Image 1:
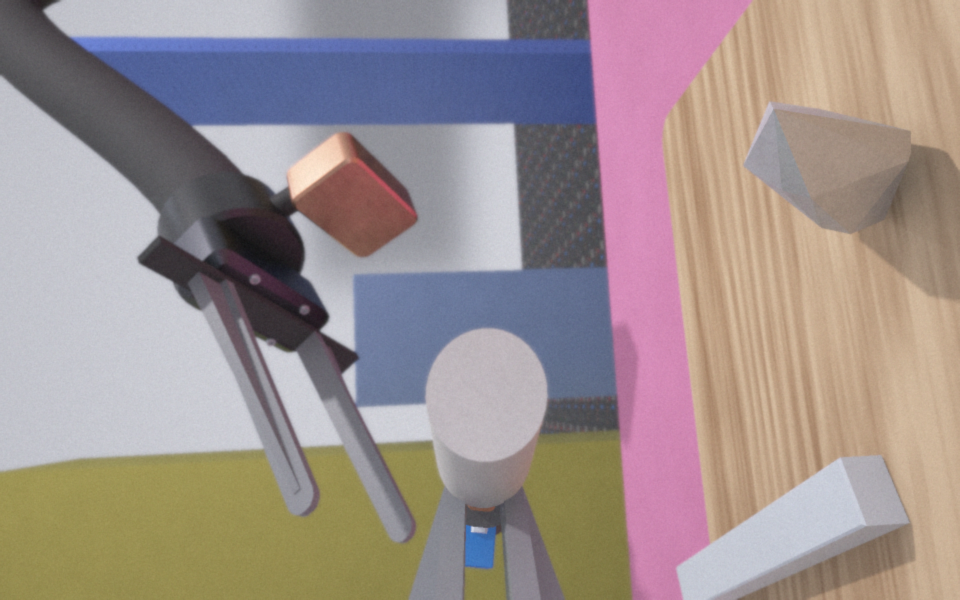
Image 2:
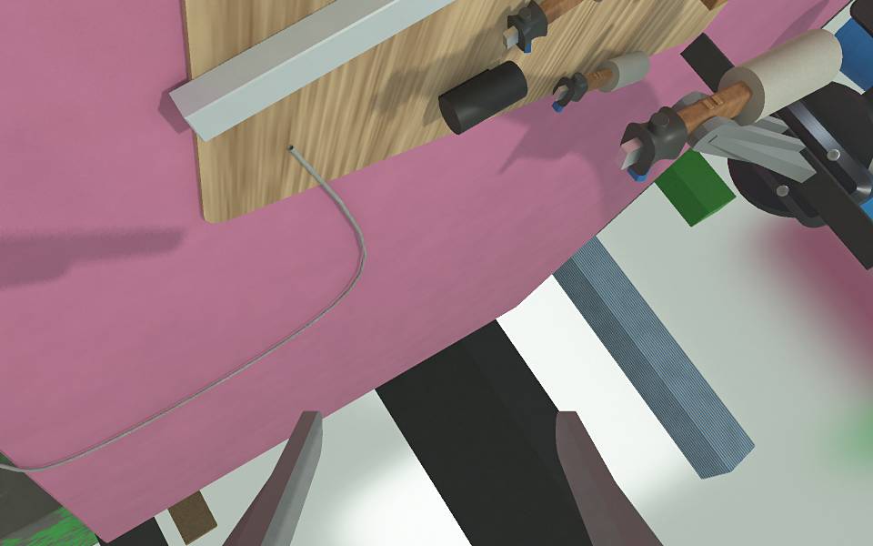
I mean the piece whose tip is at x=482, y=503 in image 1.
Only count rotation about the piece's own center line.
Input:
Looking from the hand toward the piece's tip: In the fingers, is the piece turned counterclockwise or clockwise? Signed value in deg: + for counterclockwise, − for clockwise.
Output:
-5.4
